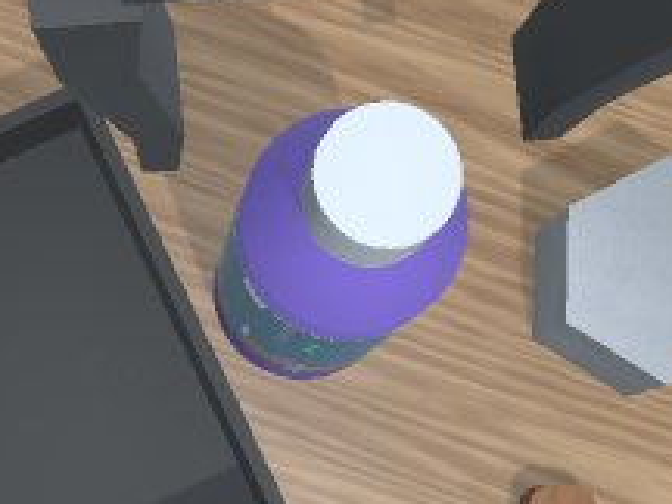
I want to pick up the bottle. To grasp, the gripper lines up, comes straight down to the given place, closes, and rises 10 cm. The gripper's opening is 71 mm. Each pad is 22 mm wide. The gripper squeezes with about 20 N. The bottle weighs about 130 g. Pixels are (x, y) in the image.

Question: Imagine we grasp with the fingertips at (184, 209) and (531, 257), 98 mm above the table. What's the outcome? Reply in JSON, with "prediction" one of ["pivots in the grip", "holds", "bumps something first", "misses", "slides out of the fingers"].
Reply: {"prediction": "holds"}
